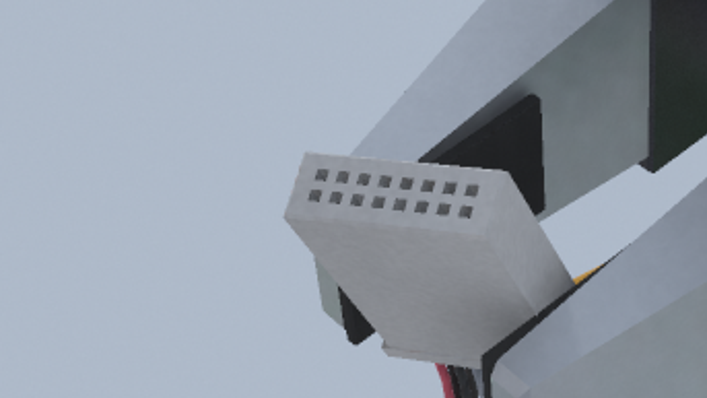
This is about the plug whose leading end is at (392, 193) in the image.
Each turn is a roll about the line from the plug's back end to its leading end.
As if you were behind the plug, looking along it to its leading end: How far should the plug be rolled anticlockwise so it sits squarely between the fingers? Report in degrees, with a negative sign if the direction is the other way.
30

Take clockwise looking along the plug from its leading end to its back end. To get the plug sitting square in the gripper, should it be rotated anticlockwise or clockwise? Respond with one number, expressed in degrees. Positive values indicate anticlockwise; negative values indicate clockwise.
-30
